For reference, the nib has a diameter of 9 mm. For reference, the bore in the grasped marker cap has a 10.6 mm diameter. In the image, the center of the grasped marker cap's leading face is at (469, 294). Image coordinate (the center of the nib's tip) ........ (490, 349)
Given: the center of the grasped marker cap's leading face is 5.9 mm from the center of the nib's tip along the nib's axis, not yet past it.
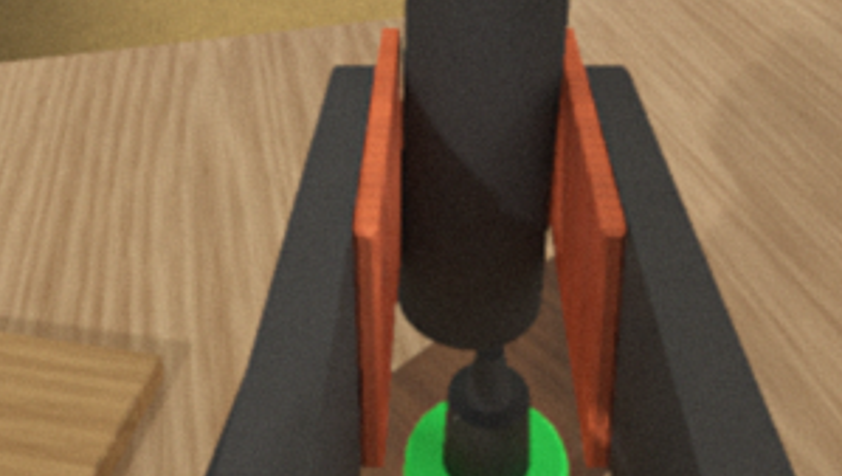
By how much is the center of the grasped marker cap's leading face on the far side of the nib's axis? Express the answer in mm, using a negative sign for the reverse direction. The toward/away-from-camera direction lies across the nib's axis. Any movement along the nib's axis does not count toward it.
0.6
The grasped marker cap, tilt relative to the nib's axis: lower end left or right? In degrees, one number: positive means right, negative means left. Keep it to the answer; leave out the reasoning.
-1.3
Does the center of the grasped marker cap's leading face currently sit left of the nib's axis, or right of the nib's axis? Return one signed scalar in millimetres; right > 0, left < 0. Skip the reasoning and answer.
-2.3
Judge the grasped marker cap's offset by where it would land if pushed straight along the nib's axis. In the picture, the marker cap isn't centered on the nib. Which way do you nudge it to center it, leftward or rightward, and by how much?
Rightward, 2.3 mm
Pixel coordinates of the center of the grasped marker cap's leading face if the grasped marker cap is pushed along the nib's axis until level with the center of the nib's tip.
(467, 343)
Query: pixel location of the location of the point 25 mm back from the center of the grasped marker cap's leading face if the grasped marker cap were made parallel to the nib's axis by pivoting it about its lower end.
(476, 62)
